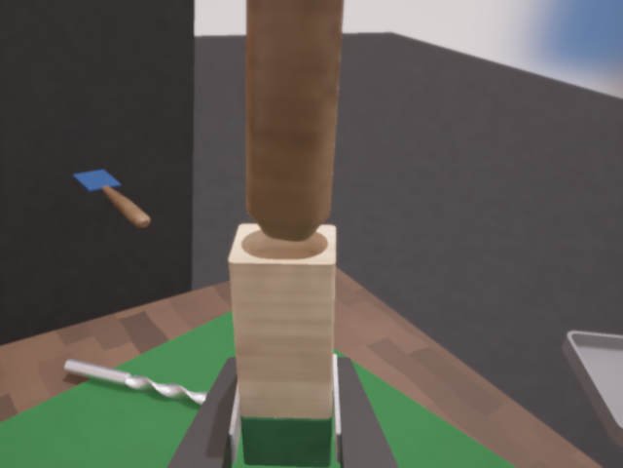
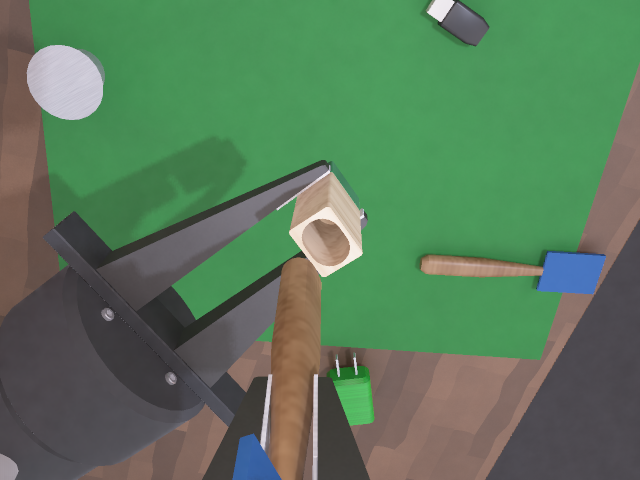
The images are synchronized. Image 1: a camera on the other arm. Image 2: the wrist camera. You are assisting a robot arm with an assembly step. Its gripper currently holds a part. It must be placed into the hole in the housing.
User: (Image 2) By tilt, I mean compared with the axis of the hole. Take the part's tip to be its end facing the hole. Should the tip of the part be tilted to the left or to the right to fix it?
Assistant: The tip should be tilted to the right.
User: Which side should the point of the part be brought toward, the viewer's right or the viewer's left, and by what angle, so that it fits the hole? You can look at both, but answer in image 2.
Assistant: The viewer's right, 2°
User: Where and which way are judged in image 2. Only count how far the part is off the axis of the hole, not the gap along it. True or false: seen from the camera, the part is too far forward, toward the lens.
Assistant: False
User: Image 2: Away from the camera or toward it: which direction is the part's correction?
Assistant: Toward the camera.
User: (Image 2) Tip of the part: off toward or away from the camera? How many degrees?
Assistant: Toward, 2°
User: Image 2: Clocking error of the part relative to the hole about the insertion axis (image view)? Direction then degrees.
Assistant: CW 12 deg
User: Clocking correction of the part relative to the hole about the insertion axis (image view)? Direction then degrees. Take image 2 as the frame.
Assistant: CCW 12 deg
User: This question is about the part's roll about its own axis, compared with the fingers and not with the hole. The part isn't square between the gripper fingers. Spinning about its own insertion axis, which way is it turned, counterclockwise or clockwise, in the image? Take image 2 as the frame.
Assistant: counterclockwise
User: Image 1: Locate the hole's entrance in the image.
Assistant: (284, 242)
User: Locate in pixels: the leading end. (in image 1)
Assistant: (287, 232)
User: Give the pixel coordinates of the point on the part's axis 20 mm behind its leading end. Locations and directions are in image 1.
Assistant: (291, 113)
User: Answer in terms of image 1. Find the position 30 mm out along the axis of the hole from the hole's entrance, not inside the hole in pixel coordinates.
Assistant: (280, 79)
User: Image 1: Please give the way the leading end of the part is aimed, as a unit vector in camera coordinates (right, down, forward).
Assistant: [-0.05, 0.89, 0.46]
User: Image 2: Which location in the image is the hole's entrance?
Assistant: (325, 242)
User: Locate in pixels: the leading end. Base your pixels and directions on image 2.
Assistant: (302, 271)
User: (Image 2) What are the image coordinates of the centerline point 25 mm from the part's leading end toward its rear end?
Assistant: (298, 317)
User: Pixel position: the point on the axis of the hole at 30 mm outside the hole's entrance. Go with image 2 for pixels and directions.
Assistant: (322, 288)
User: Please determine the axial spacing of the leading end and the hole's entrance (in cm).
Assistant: 0.71
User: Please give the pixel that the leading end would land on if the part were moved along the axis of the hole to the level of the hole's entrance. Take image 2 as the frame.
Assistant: (303, 261)
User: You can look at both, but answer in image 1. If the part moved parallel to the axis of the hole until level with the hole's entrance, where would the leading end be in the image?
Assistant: (288, 268)
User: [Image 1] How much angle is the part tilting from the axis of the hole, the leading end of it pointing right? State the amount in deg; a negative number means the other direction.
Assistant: -3
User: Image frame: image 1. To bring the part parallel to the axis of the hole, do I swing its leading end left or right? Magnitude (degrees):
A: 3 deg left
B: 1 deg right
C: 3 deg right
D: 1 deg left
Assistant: C
